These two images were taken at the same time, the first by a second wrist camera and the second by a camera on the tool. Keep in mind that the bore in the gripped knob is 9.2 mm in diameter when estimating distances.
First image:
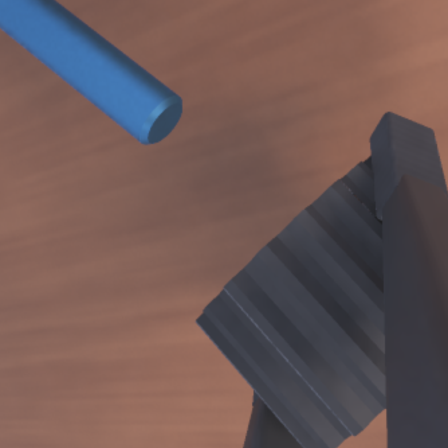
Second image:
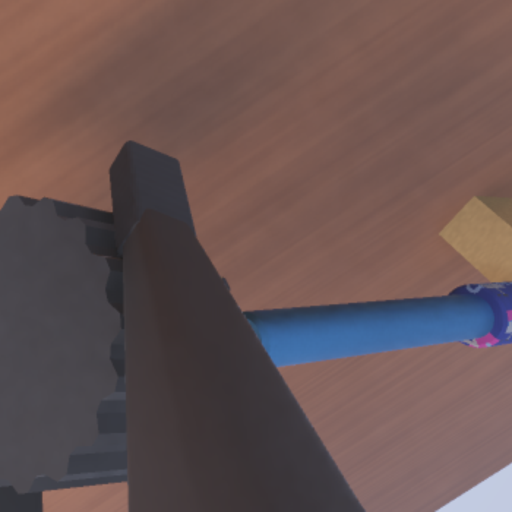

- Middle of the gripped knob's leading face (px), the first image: (286, 238)
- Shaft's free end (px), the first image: (165, 123)
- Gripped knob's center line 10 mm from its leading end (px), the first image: (336, 293)
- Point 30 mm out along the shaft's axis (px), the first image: (326, 251)
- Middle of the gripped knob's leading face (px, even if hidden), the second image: (132, 344)
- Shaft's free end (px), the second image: (242, 341)
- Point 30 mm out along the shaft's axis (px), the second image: (90, 358)
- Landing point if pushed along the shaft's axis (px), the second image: (252, 332)
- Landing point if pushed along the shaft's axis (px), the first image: (159, 136)
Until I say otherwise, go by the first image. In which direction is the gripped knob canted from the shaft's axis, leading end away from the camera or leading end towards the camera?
Towards
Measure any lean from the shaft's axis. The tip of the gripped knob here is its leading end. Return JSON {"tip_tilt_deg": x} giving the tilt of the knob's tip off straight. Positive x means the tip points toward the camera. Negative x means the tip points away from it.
{"tip_tilt_deg": 6.2}
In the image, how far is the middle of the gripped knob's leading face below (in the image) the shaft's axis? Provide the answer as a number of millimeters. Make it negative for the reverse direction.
2
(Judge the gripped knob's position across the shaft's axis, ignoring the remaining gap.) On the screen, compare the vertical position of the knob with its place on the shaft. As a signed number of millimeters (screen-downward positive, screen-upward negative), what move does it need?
-2 mm
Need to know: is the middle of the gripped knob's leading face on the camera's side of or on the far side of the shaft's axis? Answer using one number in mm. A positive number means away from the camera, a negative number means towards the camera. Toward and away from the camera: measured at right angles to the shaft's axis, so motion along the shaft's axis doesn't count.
1
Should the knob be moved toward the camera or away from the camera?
toward the camera
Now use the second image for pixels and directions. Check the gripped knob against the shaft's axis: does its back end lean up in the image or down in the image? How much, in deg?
5.7° up
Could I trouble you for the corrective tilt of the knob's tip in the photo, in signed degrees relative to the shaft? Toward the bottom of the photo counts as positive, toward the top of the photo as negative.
-5.7°
